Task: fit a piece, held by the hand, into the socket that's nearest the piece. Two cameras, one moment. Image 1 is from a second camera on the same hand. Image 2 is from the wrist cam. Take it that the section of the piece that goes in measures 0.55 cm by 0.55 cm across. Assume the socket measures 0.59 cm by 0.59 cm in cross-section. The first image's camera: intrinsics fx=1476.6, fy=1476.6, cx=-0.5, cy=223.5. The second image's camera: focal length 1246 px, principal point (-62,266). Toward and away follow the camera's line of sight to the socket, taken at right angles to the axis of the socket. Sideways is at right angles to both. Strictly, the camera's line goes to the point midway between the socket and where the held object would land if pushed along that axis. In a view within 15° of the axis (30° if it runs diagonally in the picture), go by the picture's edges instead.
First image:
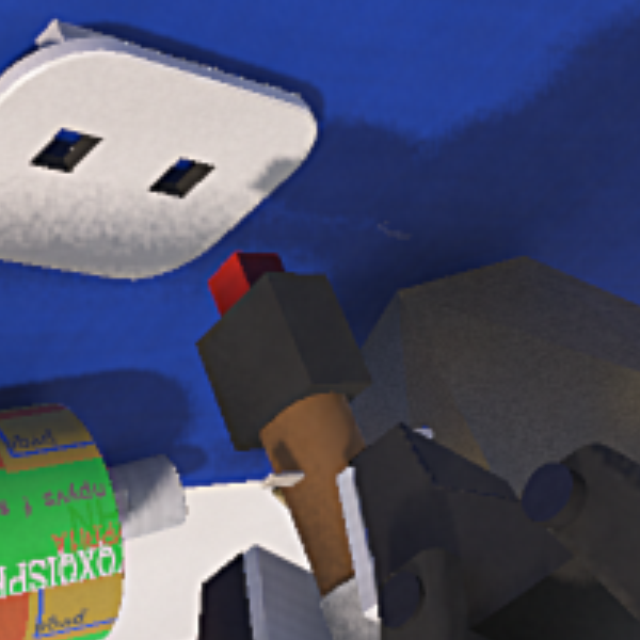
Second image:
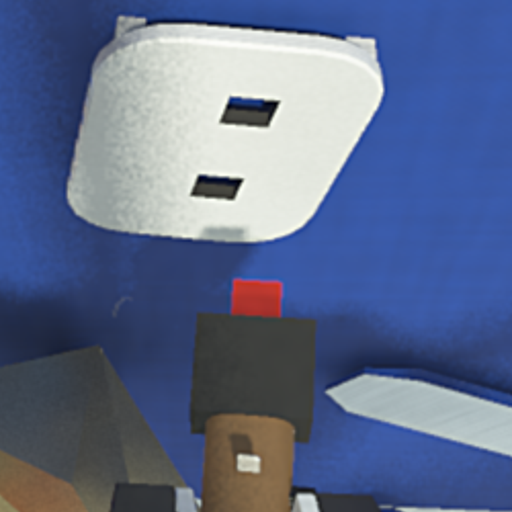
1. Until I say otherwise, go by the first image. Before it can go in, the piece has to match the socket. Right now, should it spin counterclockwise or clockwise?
clockwise
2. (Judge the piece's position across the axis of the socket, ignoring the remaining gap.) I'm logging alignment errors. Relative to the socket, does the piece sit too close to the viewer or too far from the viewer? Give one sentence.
It sits too close to the viewer.
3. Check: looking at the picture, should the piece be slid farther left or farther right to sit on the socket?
Farther left
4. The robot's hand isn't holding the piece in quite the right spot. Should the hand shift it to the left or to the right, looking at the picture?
It should shift it to the left.
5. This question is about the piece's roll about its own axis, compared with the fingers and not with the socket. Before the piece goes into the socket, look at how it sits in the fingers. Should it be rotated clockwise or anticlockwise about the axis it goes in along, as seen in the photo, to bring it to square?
It should be rotated clockwise.
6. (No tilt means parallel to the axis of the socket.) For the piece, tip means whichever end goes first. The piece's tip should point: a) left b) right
a
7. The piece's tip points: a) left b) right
b
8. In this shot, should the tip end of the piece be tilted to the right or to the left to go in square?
It should be tilted to the left.
